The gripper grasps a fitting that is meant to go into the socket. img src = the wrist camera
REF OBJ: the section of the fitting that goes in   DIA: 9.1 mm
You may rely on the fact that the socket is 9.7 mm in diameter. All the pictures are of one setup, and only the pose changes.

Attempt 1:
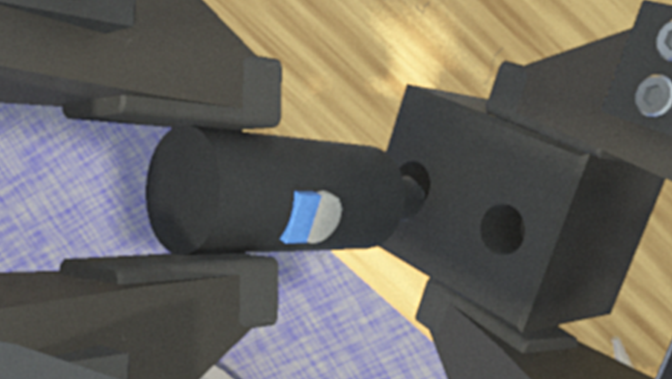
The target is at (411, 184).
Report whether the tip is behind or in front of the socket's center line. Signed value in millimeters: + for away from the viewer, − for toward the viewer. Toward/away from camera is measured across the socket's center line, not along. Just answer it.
-2.5
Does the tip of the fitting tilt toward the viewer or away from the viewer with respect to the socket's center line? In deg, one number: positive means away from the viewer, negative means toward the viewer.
0
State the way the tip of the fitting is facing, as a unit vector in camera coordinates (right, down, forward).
[0.70, 0.03, 0.71]
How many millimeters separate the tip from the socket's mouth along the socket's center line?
2.4 mm

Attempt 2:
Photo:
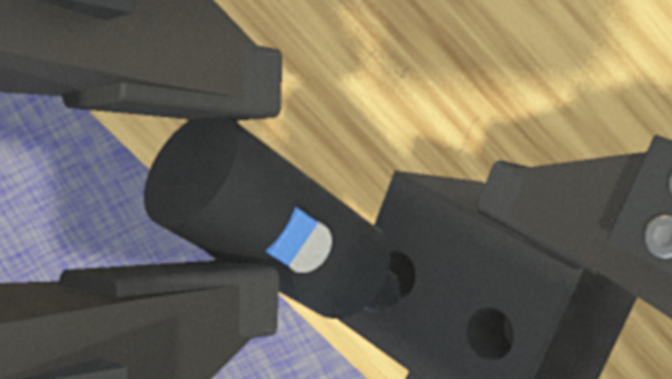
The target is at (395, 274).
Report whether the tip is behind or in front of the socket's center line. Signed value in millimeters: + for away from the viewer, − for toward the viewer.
1.1
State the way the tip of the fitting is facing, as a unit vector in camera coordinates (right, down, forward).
[0.58, 0.44, 0.68]
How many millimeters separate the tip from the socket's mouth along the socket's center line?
1.8 mm

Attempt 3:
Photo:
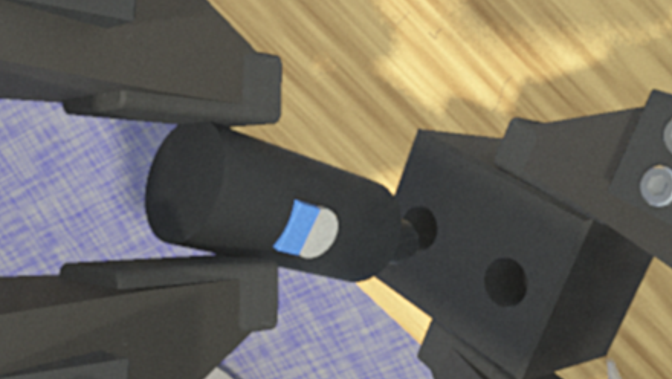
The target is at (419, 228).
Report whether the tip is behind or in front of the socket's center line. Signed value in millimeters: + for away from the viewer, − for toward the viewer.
-3.3
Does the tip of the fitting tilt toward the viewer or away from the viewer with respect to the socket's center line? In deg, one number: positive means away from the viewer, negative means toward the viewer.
2
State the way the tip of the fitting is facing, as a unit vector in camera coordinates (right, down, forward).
[0.67, 0.22, 0.70]
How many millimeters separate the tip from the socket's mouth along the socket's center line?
8.2 mm

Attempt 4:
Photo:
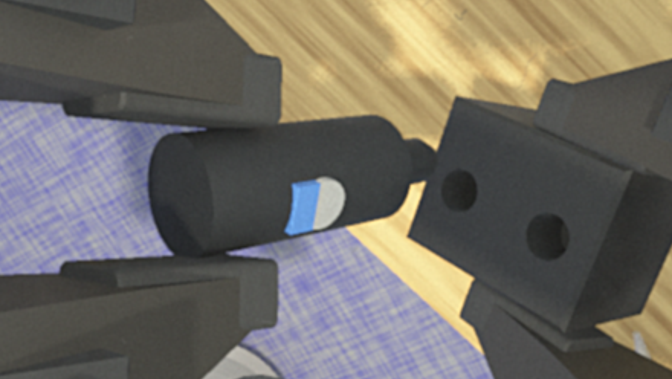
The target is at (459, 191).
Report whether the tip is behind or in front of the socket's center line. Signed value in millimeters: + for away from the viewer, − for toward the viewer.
-5.0
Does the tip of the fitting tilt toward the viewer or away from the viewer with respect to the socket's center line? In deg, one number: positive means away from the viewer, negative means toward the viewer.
-4
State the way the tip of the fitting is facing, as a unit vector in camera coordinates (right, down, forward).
[0.75, -0.13, 0.64]
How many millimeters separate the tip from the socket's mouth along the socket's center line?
18.4 mm

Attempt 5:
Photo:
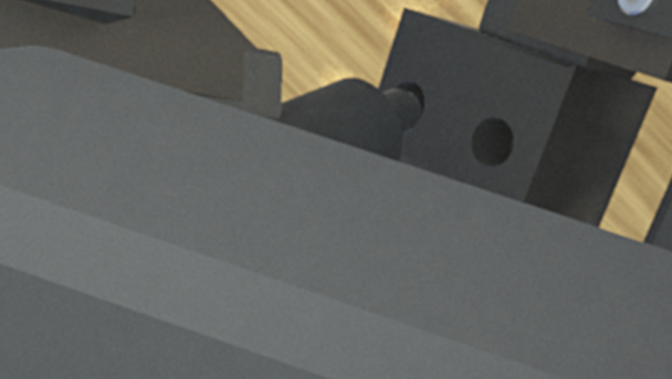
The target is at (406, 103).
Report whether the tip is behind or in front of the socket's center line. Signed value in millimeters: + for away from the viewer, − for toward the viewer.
-8.5
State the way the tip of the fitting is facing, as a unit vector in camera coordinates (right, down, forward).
[0.67, -0.36, 0.65]
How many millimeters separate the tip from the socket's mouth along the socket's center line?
9.5 mm

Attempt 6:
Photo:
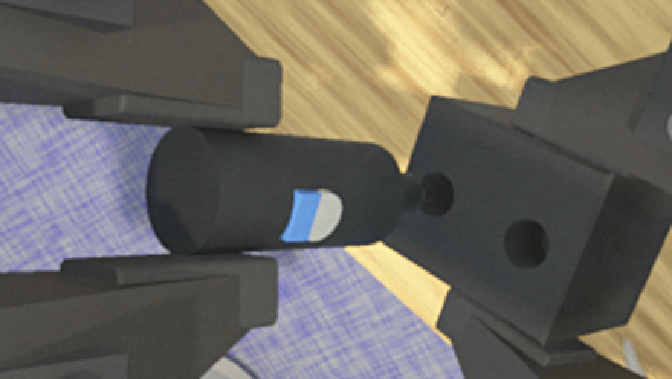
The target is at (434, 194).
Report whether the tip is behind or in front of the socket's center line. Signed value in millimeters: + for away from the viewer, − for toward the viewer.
0.0
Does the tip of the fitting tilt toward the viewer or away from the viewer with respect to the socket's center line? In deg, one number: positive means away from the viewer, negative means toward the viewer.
0
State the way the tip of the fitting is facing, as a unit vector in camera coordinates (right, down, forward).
[0.70, 0.01, 0.71]
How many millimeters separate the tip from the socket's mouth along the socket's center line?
7.2 mm

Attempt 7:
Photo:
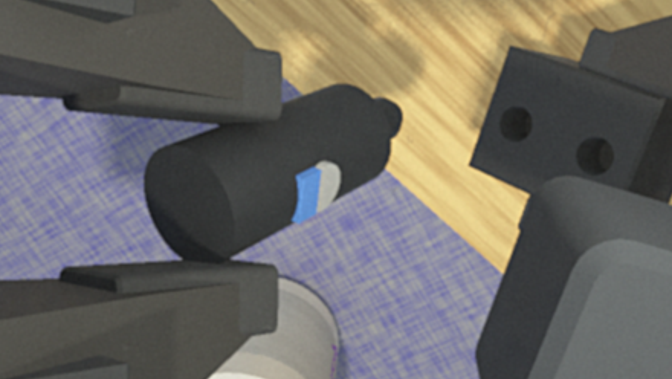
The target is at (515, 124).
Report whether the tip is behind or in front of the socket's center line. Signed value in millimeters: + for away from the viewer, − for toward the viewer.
-4.7
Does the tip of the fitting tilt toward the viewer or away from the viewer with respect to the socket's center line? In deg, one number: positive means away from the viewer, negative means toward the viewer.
4
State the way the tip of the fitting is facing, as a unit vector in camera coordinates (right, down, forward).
[0.60, -0.32, 0.73]
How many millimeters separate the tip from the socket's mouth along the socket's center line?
61.5 mm

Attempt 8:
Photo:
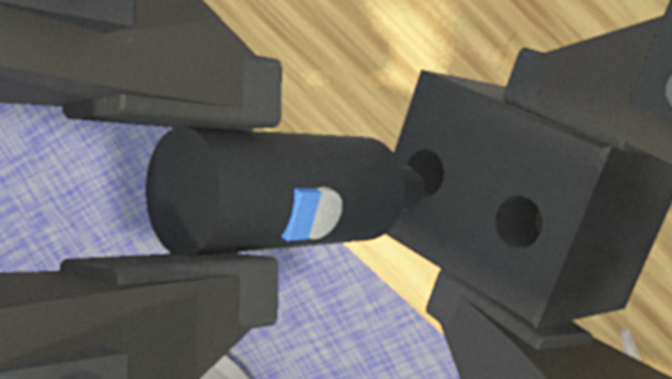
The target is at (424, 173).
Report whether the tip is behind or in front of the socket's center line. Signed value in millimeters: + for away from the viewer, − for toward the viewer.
2.1
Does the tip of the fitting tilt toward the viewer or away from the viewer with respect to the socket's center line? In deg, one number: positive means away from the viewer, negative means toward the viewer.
0
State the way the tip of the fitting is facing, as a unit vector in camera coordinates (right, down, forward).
[0.70, -0.01, 0.71]
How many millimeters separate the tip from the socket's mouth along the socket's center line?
0.8 mm
